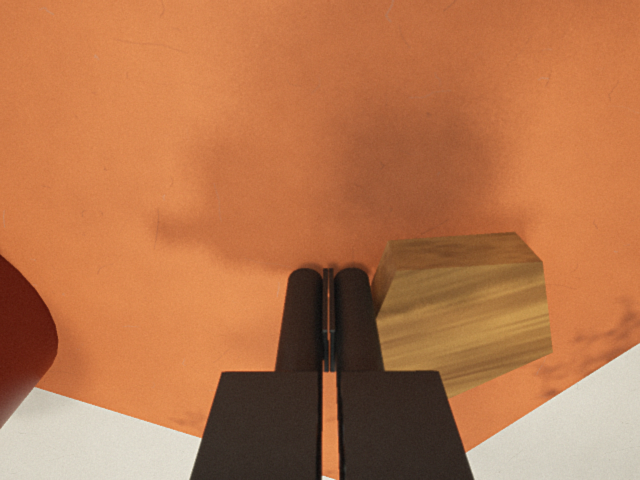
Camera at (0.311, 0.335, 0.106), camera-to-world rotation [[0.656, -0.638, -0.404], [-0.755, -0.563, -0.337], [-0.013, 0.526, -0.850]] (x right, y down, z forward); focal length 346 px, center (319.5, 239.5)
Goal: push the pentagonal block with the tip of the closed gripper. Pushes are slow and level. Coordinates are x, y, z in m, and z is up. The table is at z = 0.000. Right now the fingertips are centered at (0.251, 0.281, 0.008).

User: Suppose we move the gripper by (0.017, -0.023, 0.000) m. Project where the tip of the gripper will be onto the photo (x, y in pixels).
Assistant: (406, 292)

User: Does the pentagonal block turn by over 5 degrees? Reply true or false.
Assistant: true

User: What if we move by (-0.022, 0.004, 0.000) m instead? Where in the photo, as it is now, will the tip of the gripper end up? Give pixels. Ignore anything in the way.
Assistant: (282, 314)

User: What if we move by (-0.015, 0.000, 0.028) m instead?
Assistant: (296, 373)
